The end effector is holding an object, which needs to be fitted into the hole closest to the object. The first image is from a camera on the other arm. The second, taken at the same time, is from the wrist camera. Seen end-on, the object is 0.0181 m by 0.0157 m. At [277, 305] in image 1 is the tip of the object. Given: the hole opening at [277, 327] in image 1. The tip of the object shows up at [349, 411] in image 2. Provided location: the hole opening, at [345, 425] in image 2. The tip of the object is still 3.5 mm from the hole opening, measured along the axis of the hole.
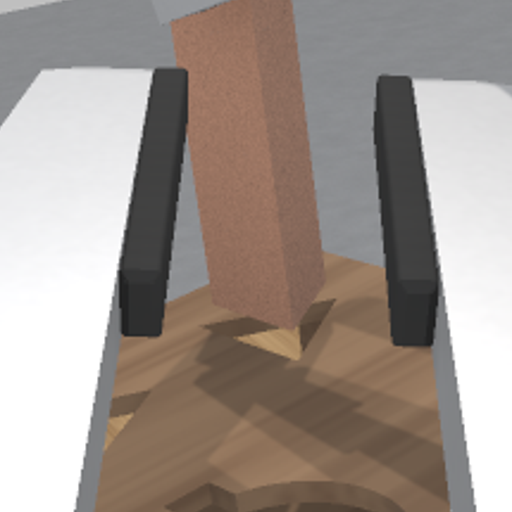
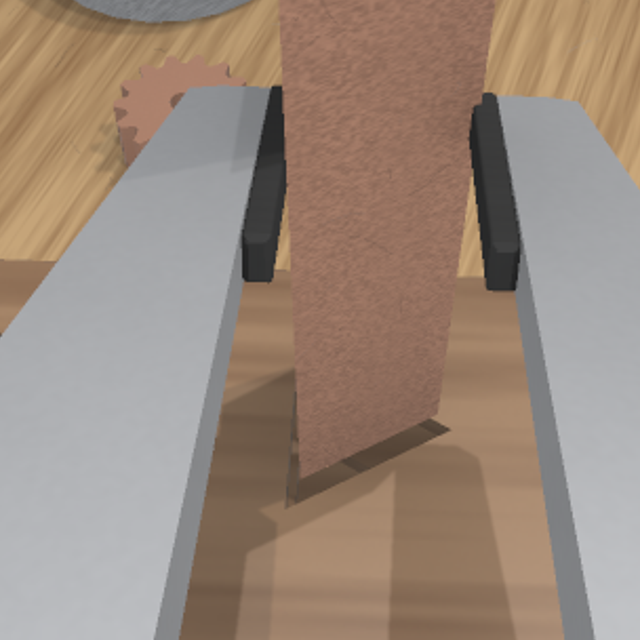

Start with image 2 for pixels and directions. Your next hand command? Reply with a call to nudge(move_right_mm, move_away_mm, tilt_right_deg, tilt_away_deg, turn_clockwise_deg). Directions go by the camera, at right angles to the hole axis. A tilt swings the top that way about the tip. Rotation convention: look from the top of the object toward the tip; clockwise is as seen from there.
nudge(-0.5, 0.0, 0, 0, 0)
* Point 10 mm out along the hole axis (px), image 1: [269, 267]
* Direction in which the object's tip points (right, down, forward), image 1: [0.13, 0.92, 0.36]
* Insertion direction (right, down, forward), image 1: [0.13, 0.92, 0.36]
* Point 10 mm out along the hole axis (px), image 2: [345, 382]
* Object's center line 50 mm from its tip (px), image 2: [356, 112]
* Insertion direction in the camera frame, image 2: [-0.02, 0.63, 0.78]
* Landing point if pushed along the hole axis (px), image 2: [348, 426]
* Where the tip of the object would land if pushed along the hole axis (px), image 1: [280, 326]
